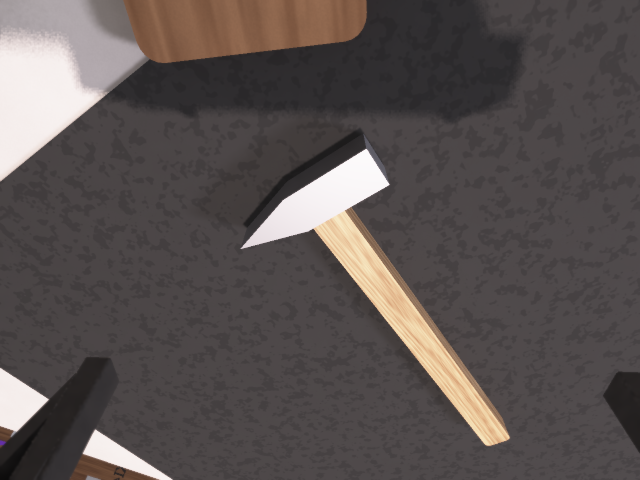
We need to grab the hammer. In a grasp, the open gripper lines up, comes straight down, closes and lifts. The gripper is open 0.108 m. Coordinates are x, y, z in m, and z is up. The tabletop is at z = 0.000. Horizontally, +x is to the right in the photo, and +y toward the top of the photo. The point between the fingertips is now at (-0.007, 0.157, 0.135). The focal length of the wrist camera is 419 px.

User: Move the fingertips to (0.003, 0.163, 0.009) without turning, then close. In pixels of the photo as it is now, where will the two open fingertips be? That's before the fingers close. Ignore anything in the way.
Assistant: (251, 142) and (484, 147)

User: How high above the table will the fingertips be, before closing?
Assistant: 0.009 m

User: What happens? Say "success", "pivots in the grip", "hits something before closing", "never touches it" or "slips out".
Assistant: slips out

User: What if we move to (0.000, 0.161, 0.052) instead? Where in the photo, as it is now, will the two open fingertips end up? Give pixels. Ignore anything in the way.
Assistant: (225, 187) and (508, 194)

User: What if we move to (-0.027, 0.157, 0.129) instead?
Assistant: (43, 347) and (506, 359)

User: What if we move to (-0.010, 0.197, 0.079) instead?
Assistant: (155, 111) and (540, 120)

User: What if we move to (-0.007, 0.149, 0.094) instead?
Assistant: (179, 280) and (524, 289)

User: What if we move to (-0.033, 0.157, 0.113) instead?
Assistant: (56, 300) and (462, 311)
